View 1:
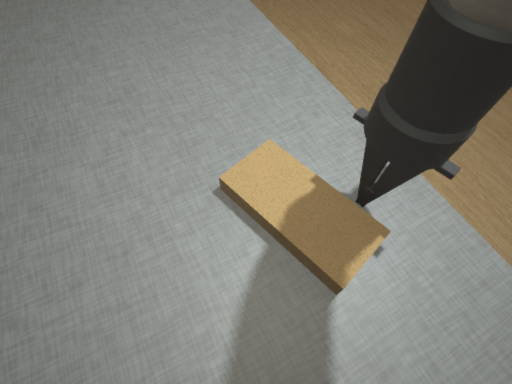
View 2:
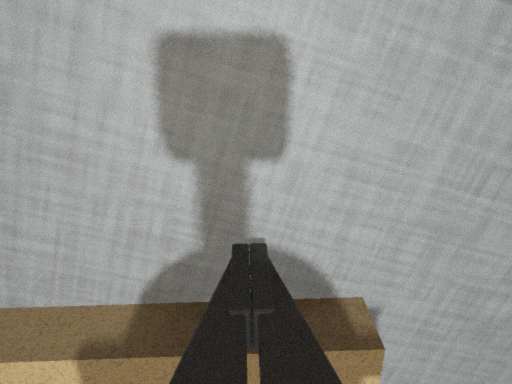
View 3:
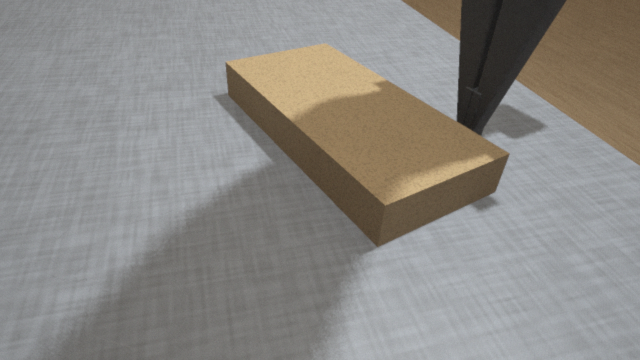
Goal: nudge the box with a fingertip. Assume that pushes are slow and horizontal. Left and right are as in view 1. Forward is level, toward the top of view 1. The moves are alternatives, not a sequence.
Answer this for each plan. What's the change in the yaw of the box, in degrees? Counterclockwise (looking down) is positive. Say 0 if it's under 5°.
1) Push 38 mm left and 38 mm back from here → -20
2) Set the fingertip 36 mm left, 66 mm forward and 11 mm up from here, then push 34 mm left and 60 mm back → 6
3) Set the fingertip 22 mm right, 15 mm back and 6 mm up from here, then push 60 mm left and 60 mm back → -32
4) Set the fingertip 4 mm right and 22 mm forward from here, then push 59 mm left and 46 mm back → -16
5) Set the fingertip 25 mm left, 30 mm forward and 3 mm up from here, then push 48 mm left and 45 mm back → 0
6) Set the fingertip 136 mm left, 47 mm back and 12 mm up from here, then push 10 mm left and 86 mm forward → -14
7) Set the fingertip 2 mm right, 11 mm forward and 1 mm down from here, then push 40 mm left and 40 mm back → -17
